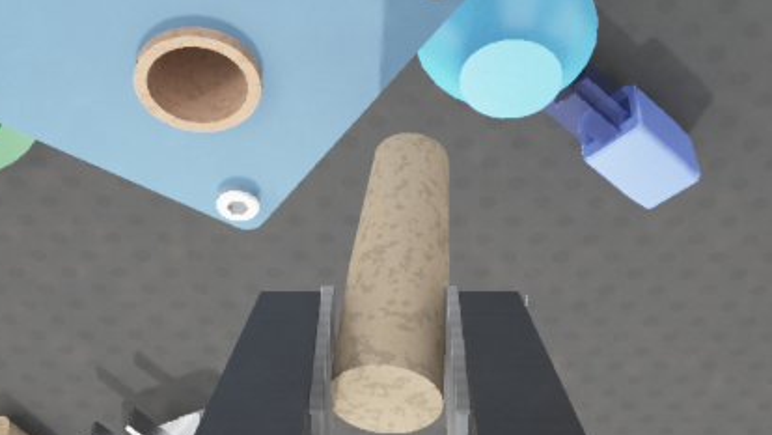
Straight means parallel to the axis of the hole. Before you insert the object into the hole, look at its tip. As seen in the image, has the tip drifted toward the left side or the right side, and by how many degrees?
The right side, 5 degrees

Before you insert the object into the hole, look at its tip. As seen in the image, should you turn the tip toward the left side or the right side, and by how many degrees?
The left side, 5 degrees

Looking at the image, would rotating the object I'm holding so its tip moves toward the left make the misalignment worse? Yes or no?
No

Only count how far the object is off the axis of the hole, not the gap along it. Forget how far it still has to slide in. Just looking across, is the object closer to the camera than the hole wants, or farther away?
farther away

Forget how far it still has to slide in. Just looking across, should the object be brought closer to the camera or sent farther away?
closer

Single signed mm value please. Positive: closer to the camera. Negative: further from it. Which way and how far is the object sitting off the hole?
-10

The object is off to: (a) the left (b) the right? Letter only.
b

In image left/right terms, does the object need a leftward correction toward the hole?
Yes

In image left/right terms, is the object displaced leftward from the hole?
No
